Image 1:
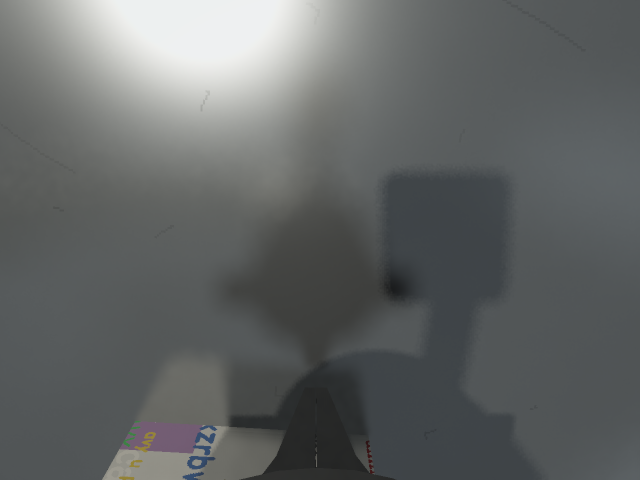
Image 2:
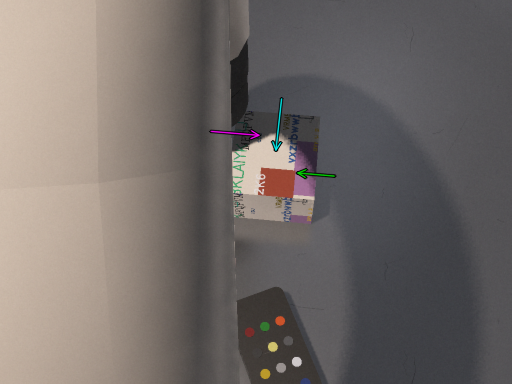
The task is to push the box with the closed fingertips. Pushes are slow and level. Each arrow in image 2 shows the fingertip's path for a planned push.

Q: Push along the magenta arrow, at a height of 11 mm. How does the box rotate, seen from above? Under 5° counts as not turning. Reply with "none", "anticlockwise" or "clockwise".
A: clockwise
